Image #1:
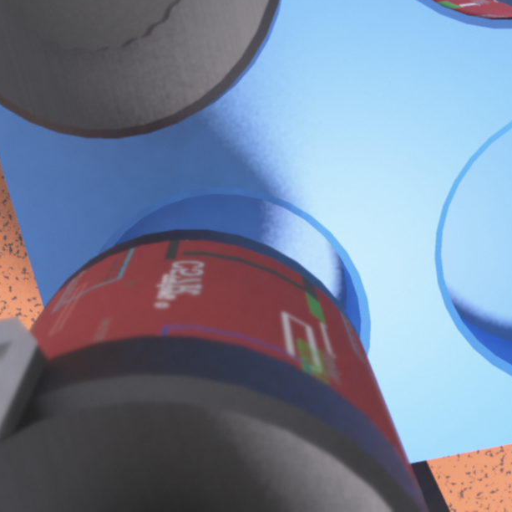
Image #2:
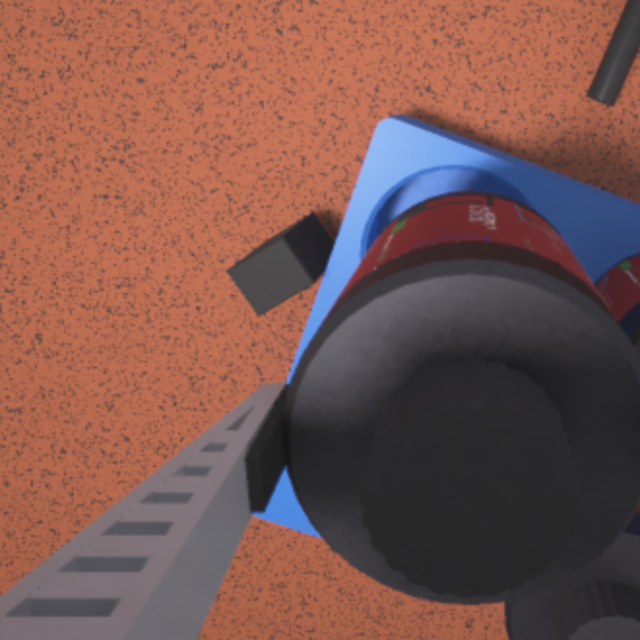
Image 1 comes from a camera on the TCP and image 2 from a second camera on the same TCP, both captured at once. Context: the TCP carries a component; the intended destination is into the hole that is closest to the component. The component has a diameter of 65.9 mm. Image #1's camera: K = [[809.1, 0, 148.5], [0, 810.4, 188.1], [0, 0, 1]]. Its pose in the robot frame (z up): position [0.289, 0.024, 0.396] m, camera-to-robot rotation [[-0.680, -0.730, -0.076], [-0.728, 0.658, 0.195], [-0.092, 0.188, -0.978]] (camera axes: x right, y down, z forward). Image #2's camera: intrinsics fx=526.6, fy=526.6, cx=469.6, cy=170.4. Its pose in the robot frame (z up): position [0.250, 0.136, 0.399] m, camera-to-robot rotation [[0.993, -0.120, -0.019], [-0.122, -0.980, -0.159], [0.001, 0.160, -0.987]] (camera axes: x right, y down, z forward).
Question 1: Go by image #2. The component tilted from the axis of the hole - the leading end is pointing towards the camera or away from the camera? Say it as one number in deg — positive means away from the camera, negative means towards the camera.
1

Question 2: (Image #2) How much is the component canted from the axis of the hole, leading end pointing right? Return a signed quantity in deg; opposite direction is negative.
0

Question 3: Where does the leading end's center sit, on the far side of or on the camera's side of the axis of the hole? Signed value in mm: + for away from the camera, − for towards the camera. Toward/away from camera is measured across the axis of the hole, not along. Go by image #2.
-2
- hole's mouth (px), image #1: (221, 330)
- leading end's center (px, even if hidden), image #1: (194, 393)
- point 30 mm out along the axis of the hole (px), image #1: (221, 382)
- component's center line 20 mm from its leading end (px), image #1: (188, 446)
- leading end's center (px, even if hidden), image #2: (469, 298)
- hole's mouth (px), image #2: (454, 257)
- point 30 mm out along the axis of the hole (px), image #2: (451, 287)
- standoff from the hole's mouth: 43 mm
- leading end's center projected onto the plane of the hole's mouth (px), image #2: (469, 252)
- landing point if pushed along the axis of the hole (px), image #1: (200, 316)

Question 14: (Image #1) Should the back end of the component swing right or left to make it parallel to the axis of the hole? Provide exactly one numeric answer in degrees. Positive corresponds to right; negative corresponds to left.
1
